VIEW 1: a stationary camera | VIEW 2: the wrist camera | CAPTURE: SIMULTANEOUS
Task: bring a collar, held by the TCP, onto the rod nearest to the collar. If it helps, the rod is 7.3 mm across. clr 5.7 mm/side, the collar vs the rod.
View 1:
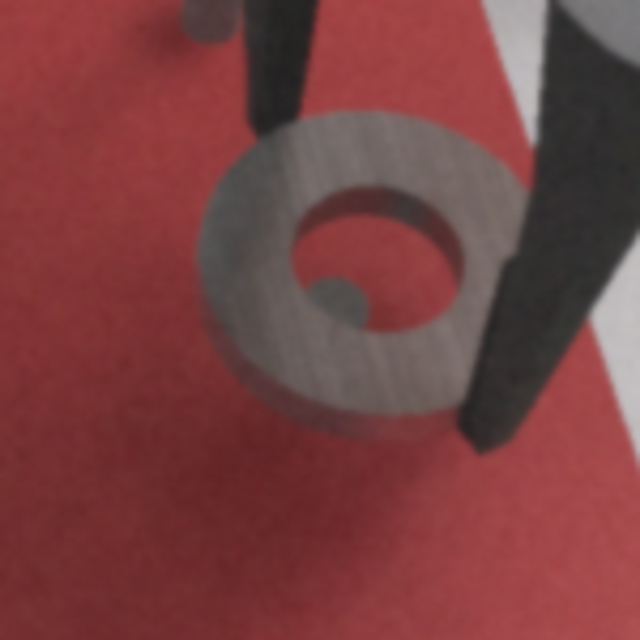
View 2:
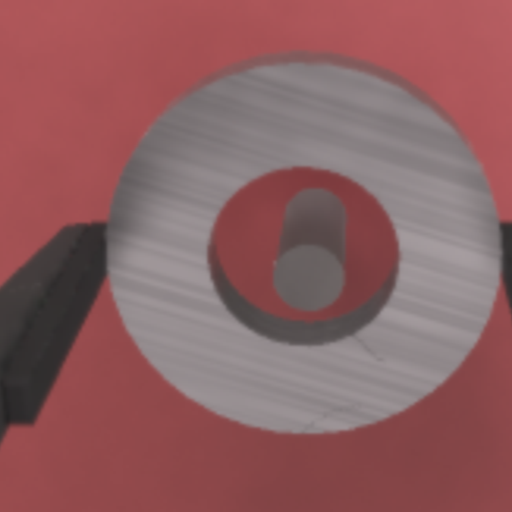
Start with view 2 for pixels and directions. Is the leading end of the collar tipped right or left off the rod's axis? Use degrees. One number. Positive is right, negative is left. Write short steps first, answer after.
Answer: Leading end at (306, 237)
10 mm back along its center line: (302, 273)
If it were straight, that would be at (302, 273)
The difference has a component of 0.0 px right
At about 10.62 px/mm, that's 0.0 / 10.62 = 0.0 mm
Its rear end leans asin(0.0 / 10) = 0° that way
Answer: 0

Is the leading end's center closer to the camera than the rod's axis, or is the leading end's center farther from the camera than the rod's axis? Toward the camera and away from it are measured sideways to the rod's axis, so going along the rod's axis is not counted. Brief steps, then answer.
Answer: View 2: leading end at (306, 237), rod at (308, 278)
View 1: leading end at (370, 288), rod at (335, 305)
Let g be the gap along the axis, d the offset away from view 2's camera, and s the offset to the right in view 2
s ≈ -0.7 mm
In view 2 it looks -4.1 mm out along the axis: 0.38 g + 0.93 d + 0.01 s = -4.1
In view 1 it looks 2.8 mm out along the axis: 0.54 g - 0.49 d - 0.69 s = 2.8
Solving: g = 0.2 mm, d = -4.5 mm
Answer: closer

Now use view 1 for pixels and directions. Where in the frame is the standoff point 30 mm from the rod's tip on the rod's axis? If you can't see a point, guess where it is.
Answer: (372, 149)

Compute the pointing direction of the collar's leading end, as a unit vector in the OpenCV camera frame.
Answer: [-0.04, 0.56, 0.83]

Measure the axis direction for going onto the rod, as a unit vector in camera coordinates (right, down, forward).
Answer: [-0.04, 0.56, 0.83]

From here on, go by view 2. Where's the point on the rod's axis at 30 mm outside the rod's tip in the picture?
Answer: (292, 417)

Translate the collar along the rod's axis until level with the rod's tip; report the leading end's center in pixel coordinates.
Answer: (306, 236)

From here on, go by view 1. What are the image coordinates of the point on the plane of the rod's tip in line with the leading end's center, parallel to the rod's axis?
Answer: (370, 288)
